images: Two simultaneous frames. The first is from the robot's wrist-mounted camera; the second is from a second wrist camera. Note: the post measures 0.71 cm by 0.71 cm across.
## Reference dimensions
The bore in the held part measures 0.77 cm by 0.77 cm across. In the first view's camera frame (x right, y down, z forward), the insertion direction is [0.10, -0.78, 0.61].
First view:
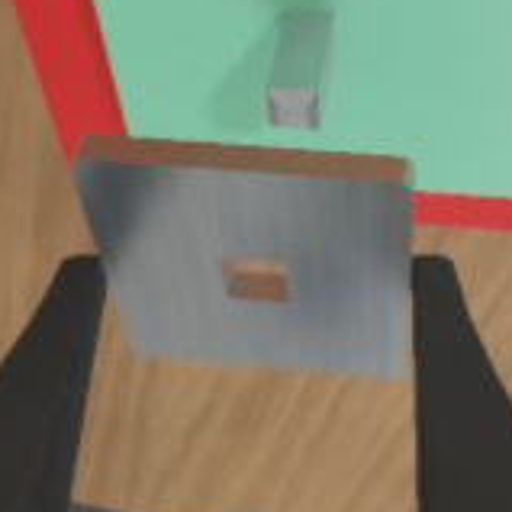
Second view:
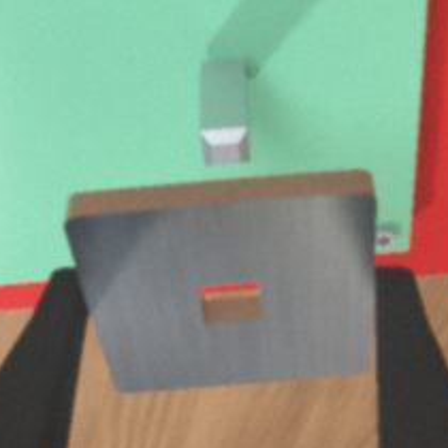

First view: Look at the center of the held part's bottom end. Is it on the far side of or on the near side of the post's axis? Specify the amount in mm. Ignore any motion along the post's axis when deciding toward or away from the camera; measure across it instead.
0 mm
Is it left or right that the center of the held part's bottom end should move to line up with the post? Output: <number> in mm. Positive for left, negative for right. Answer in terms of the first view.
0
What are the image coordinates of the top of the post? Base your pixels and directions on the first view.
(291, 117)
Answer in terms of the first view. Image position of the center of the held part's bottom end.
(260, 253)
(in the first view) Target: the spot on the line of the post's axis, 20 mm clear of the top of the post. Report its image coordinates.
(267, 226)
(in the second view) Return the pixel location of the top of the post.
(225, 154)
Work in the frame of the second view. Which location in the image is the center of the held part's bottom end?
(230, 279)
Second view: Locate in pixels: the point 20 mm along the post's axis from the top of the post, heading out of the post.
(229, 254)
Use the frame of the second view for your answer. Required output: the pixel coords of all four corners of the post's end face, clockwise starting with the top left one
(211, 145), (238, 142), (240, 162), (213, 165)
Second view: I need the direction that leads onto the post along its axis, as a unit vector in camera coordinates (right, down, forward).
[-0.10, -0.77, 0.62]
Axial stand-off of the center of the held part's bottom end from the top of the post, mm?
24 mm
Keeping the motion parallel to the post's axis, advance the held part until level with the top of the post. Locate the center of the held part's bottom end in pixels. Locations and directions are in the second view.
(225, 154)
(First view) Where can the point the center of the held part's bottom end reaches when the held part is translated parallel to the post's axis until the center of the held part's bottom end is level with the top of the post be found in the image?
(291, 117)
